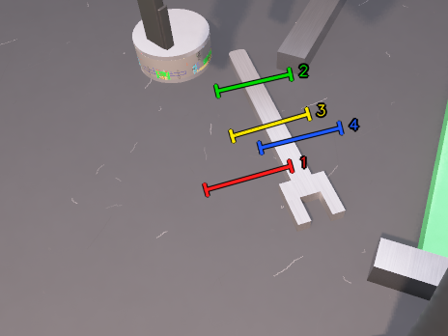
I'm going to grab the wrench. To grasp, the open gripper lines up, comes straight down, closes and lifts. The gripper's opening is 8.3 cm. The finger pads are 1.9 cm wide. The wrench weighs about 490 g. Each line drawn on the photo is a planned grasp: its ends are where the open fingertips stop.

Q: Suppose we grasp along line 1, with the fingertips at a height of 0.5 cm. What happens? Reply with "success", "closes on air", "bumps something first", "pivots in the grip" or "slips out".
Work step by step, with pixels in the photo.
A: Open fingertips: (206, 189) and (290, 166)
Way in: a finger hits the wrench at (287, 153).
Answer: bumps something first
